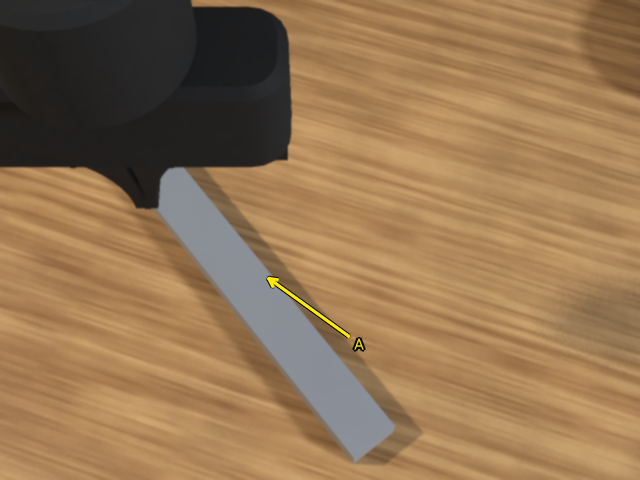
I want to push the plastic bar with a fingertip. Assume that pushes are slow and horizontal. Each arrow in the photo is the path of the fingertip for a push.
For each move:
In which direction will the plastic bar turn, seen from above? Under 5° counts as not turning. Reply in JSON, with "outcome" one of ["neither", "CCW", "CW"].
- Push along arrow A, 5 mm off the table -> {"outcome": "neither"}
